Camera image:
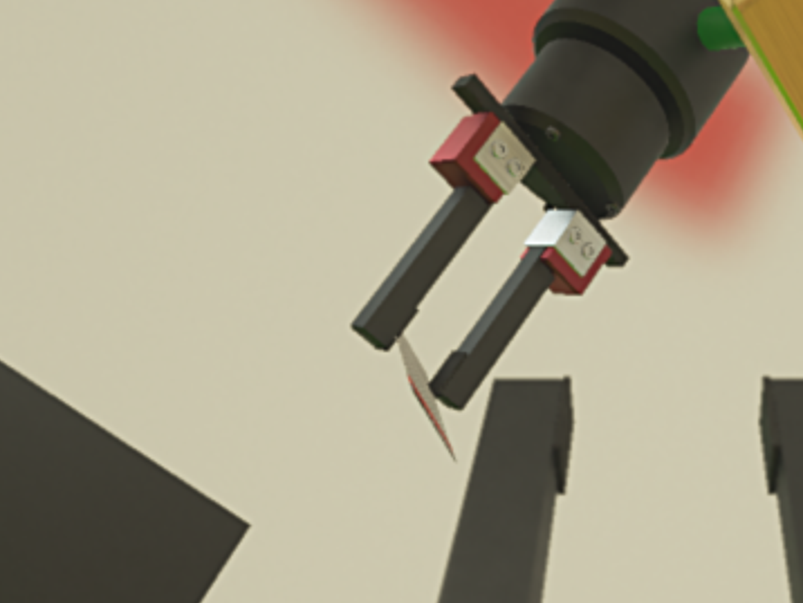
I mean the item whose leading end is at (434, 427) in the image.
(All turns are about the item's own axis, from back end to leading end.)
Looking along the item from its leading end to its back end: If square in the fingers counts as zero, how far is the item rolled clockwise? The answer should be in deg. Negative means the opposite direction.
17.8
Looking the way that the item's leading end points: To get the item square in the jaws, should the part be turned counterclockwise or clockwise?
Clockwise
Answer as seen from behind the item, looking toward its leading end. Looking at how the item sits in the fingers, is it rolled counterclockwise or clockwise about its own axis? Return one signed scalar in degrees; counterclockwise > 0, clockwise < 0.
17.8
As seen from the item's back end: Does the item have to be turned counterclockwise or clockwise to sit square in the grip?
Clockwise
